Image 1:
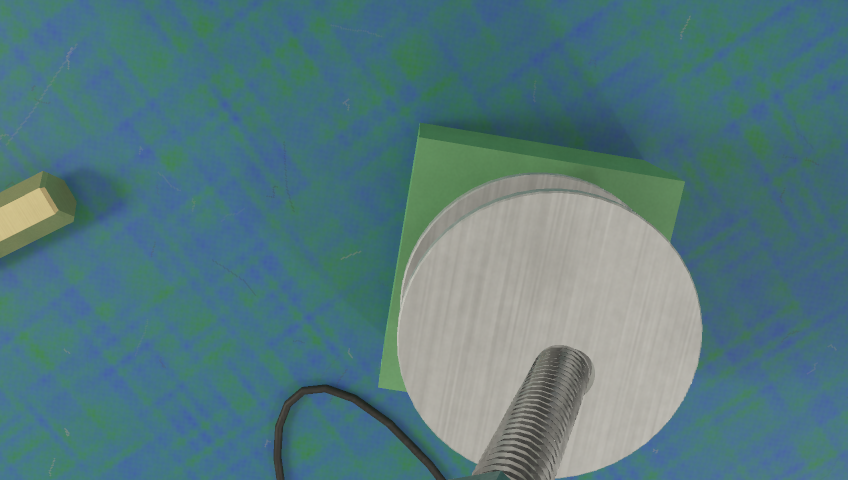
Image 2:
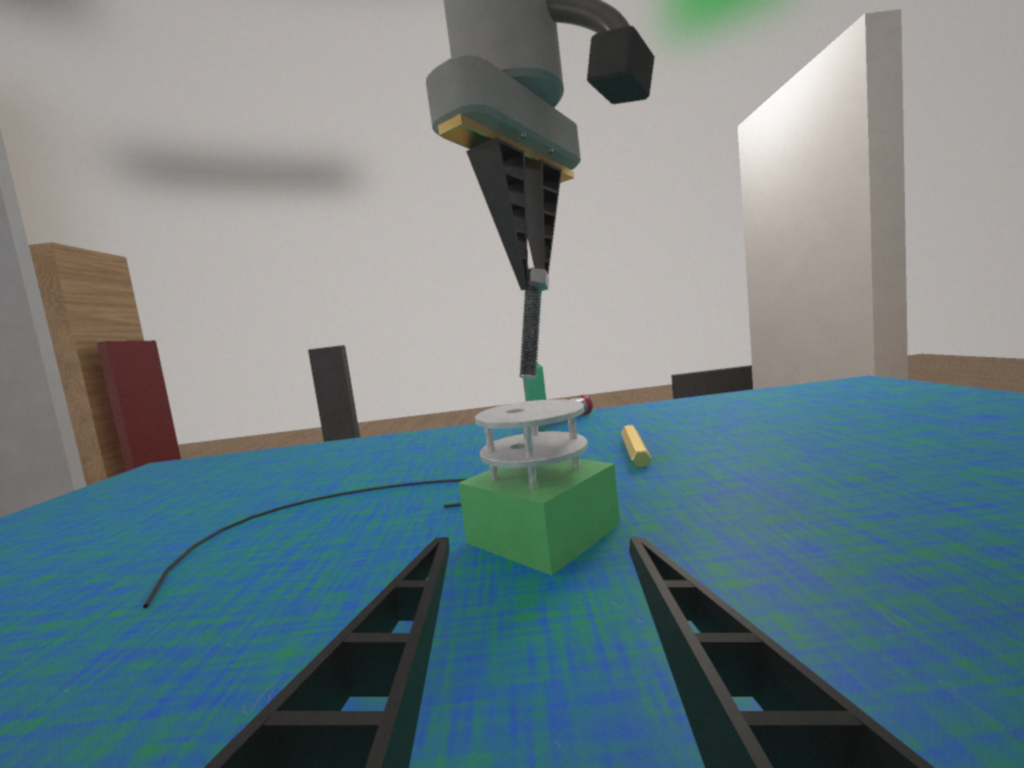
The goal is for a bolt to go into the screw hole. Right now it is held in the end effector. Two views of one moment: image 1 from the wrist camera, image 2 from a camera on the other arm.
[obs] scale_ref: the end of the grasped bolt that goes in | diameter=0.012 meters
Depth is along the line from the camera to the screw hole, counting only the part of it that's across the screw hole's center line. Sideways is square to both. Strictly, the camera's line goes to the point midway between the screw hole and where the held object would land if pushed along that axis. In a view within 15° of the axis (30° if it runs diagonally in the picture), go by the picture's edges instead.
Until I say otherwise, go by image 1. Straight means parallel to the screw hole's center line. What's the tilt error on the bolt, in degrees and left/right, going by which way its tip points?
17° right

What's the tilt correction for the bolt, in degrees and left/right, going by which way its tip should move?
17° left

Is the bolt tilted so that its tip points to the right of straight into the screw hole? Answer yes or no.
yes

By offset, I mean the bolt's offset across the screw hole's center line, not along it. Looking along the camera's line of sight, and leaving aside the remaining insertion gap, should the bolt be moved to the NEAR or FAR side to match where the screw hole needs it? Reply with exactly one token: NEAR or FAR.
FAR
